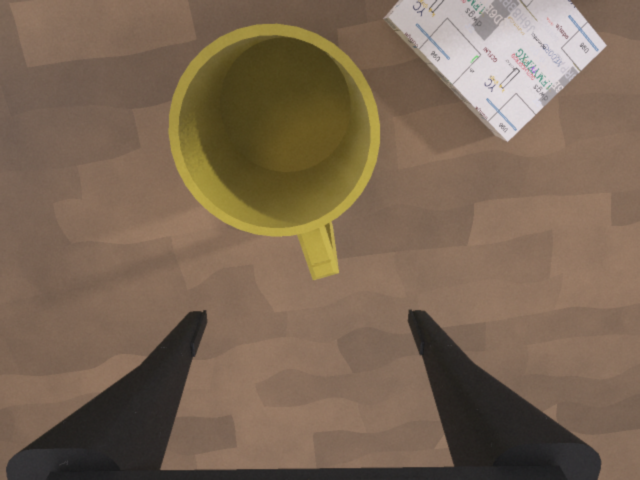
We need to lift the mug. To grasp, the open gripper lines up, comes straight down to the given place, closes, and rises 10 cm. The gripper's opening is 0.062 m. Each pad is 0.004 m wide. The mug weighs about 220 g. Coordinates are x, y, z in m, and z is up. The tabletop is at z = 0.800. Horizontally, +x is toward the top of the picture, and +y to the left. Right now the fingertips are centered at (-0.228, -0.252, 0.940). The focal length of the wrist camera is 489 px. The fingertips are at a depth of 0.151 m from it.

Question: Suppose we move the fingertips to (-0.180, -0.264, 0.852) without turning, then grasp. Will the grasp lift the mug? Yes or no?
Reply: Yes

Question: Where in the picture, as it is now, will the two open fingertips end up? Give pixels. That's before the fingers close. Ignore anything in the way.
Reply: (261, 117) and (402, 118)
